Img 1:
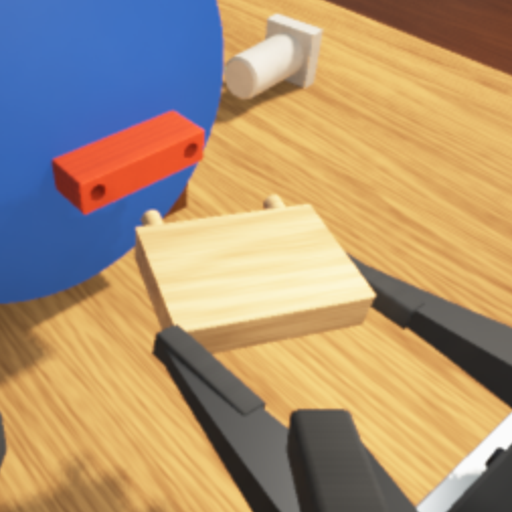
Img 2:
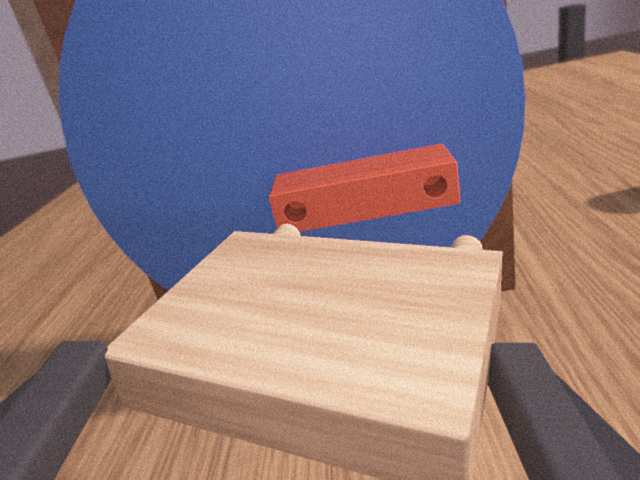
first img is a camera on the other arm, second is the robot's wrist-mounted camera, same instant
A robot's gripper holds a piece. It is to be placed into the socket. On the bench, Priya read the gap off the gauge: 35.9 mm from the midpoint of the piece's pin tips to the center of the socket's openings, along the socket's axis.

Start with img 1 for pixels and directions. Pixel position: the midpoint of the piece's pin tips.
(211, 209)

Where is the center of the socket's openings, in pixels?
(146, 171)

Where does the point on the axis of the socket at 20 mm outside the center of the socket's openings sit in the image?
(180, 197)

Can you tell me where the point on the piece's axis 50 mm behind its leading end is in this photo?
(270, 317)

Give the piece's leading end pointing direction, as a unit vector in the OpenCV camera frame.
[-0.29, -0.68, 0.67]

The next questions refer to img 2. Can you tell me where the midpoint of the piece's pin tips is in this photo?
(372, 239)

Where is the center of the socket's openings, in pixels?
(364, 199)

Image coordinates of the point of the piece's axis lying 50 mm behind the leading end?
(274, 398)

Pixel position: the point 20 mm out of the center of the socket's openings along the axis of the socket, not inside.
(368, 227)

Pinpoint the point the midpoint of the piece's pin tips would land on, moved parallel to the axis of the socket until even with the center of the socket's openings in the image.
(363, 186)

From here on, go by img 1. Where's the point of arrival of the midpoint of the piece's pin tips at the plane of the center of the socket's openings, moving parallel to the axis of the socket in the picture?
(147, 161)

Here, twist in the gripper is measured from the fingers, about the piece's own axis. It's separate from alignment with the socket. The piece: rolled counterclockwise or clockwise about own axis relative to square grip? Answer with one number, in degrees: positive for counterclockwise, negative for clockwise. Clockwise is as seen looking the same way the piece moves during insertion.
9

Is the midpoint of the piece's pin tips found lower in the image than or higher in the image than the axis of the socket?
higher

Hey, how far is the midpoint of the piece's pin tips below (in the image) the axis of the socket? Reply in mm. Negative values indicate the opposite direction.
-3.1

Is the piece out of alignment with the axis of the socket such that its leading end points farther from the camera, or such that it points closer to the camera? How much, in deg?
farther, 14°

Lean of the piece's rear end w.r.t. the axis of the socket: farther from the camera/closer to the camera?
closer

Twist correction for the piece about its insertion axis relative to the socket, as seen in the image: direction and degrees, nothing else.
counterclockwise 4°

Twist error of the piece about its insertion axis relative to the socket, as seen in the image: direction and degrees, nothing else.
clockwise 4°

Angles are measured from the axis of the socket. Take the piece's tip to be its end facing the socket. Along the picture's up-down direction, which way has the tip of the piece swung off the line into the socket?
Upward

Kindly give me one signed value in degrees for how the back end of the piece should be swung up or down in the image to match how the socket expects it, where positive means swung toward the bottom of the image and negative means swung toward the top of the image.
-17°

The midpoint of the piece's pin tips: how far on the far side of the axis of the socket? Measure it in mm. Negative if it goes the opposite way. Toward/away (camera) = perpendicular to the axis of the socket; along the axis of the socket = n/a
-3.0

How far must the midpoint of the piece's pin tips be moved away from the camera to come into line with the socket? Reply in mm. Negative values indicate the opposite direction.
3.0

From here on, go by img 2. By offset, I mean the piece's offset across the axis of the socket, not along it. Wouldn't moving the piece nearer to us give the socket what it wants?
No

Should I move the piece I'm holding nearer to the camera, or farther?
I should move it farther.
